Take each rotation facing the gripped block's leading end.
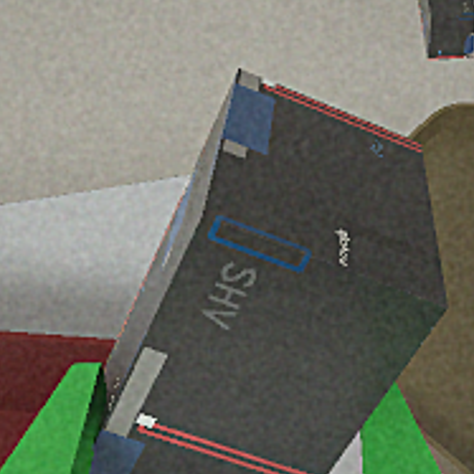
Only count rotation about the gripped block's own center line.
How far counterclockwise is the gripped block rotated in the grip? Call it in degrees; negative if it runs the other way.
23.7

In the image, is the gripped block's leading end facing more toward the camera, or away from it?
away

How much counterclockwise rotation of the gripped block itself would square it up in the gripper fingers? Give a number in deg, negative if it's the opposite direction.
-23.7
